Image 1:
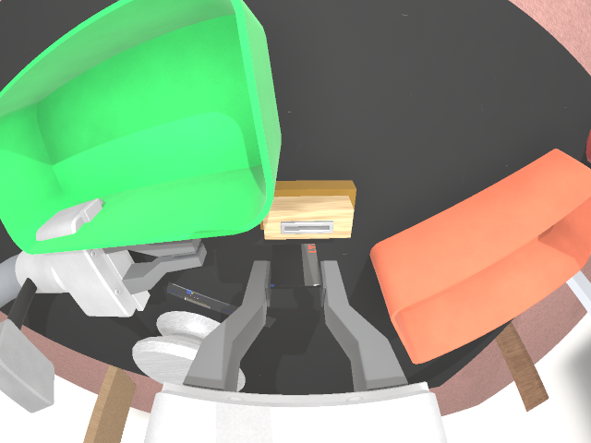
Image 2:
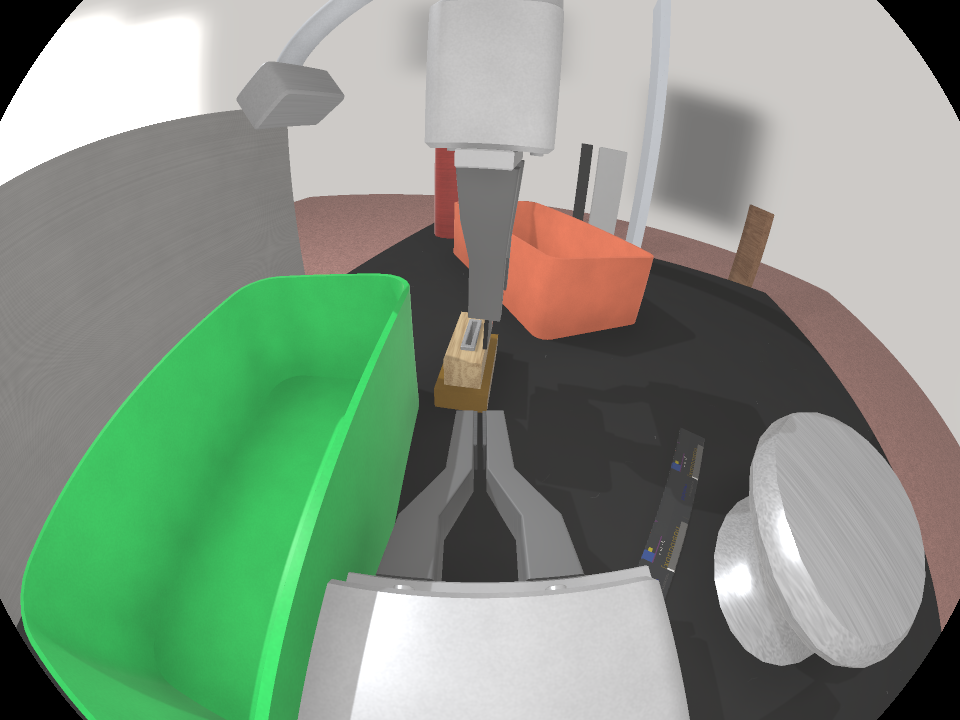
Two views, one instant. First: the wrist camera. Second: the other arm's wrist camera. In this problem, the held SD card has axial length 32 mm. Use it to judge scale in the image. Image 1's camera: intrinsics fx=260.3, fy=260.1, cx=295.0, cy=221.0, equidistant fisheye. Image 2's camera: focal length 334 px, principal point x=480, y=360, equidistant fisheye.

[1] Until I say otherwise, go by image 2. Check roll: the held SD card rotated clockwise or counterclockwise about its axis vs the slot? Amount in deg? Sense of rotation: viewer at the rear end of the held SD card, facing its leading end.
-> clockwise, 1 degree
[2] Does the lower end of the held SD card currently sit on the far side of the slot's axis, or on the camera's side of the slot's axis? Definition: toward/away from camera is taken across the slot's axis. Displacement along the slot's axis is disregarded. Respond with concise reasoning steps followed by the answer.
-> Image 2: leading end at x=487, y=337, slot at x=471, y=332
Image 1: leading end at x=293, y=245, slot at x=307, y=228
Let g be the gap along the axis, d the offset away from image 2's camera, and s the offset to the right in image 2
s ≈ 8.6 mm
In image 2 it looks -2.4 mm out along the axis: 0.85 g + 0.53 d - 0.01 s = -2.4
In image 1 it looks -8.3 mm across the axis (right is positive): 1.0 d + 0.03 s = -8.3
Solving: g = 2.6 mm, d = -8.6 mm
Final answer: camera's side
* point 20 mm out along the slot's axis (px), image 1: x=309, y=252
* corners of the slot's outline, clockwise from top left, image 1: x=284, y=227, x=329, y=226, x=329, y=230, x=285, y=231
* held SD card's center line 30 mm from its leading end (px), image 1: x=295, y=284
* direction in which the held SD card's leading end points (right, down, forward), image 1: [-0.04, -0.55, 0.83]
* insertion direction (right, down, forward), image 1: [-0.01, -0.55, 0.83]
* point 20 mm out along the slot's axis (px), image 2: x=473, y=299
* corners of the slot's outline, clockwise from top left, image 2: x=472, y=320, x=477, y=321, x=470, y=344, x=465, y=344
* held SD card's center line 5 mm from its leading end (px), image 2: x=488, y=328
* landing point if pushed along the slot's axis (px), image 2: x=487, y=341
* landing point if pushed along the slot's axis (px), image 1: x=293, y=242
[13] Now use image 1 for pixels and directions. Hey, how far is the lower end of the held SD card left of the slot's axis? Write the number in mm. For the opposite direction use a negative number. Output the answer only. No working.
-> 7.9
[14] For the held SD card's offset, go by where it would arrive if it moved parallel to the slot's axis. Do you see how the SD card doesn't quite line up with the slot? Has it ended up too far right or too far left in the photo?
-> It's ended up too far left.
